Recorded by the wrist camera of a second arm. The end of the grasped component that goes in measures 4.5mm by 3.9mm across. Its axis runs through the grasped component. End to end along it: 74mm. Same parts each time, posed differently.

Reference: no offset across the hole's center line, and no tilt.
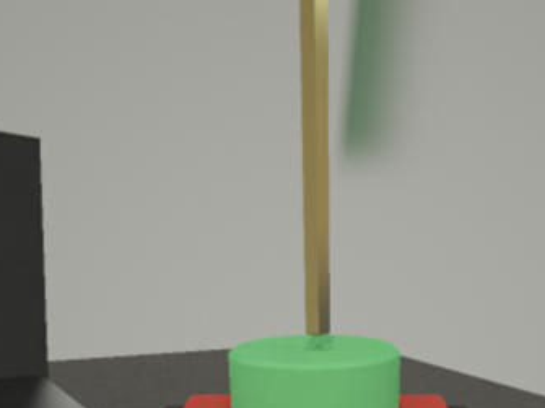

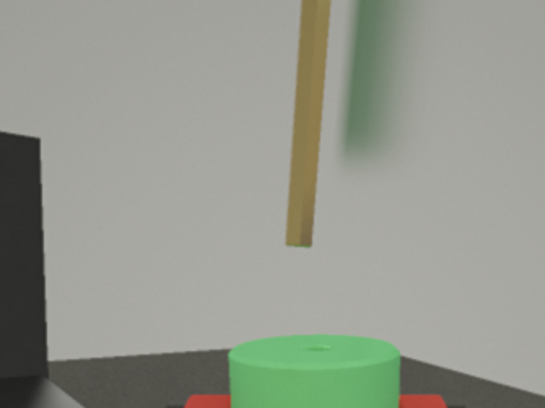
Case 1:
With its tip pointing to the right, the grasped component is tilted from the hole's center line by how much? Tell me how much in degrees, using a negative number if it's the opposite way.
-5
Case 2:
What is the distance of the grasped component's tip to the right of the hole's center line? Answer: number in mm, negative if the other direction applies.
-2.8
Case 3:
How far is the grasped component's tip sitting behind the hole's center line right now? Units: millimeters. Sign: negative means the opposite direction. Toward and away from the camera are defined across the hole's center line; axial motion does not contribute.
-2.8
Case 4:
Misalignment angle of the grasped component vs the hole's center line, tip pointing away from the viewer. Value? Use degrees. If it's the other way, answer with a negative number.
-1
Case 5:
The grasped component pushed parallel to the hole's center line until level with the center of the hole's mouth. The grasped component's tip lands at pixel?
[300, 351]

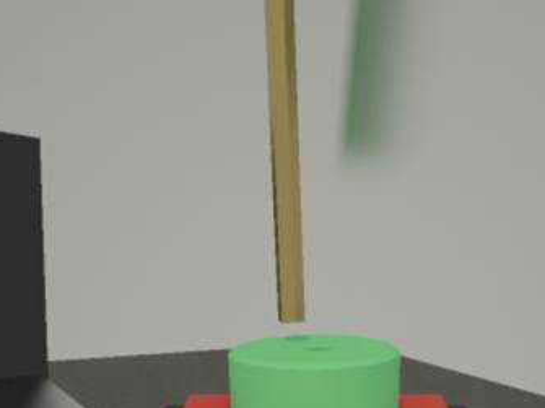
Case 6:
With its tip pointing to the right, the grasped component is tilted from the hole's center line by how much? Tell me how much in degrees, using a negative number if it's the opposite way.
1
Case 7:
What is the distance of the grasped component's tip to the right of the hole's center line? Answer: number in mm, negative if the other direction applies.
-4.1
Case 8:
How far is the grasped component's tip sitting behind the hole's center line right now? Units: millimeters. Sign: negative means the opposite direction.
1.2
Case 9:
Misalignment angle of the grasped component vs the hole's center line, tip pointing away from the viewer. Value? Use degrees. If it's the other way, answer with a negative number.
-3
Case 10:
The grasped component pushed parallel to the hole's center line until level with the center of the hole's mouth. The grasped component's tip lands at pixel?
[292, 347]

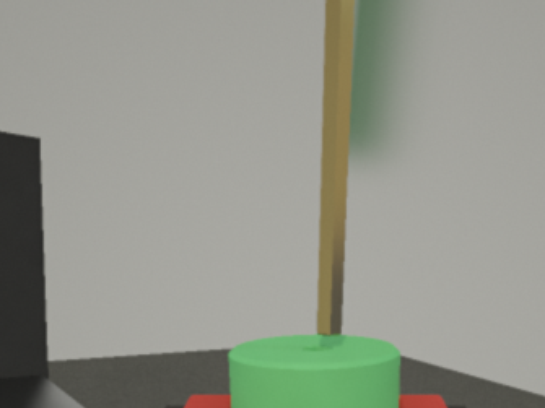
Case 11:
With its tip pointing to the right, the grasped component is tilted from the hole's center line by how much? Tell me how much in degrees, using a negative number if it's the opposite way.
-2
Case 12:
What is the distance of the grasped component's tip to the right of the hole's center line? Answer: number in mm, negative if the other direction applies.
1.8
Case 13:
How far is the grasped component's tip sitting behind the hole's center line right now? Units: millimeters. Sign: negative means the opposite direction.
-0.9
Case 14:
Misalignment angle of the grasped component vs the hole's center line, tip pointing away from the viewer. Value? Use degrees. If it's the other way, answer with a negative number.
1
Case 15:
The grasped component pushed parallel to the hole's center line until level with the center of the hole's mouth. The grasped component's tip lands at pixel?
[328, 349]

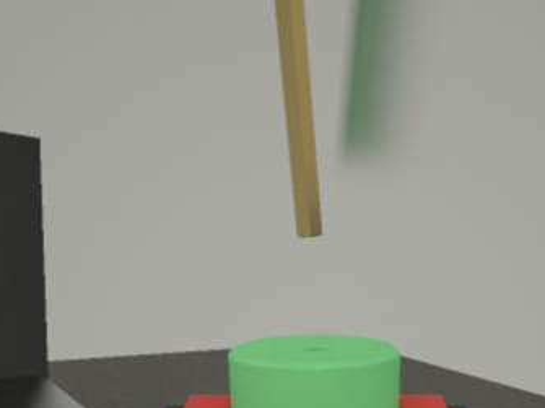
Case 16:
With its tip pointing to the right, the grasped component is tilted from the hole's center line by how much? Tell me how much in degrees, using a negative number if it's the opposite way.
4
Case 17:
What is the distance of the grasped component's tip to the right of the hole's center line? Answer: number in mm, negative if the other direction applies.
-1.0
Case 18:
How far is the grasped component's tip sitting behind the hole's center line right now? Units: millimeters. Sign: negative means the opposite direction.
0.4
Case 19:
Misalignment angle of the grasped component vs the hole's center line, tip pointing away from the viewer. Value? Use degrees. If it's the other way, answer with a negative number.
7
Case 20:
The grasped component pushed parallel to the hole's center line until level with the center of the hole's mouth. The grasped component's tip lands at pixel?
[311, 347]

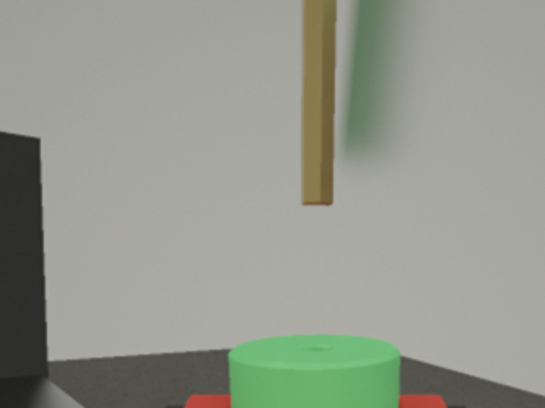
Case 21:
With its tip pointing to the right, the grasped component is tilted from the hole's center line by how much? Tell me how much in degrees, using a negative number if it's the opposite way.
-1
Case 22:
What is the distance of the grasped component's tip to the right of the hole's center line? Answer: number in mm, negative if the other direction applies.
0.1
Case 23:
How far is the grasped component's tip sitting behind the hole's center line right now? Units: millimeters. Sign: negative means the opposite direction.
-11.6
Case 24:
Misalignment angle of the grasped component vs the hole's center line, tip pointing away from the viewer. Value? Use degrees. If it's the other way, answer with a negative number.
0
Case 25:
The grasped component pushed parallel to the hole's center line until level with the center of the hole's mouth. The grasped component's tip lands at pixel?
[318, 362]

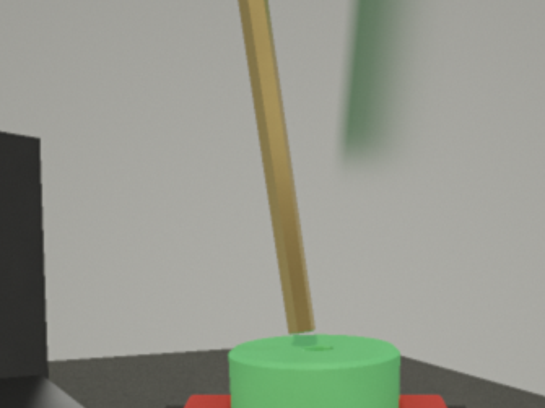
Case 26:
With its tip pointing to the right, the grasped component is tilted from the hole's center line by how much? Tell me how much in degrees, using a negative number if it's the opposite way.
7
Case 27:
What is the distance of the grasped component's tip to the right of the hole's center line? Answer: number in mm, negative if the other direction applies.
-2.4
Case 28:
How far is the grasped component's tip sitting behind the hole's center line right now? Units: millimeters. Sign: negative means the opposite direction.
-1.1
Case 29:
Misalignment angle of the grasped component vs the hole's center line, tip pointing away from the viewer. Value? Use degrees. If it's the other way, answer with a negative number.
-6
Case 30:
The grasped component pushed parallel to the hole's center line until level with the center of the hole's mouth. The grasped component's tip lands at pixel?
[302, 349]

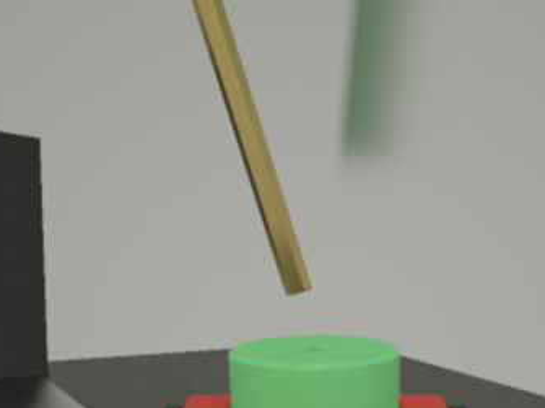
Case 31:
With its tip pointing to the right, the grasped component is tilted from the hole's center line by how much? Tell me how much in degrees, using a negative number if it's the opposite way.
17
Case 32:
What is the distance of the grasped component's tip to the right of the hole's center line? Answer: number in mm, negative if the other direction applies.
-2.7
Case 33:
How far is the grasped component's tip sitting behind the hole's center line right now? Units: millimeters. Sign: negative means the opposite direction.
2.3
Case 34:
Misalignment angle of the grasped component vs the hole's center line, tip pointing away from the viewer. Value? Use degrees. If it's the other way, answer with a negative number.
-6
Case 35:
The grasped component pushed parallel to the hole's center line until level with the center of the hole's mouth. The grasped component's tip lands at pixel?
[300, 345]
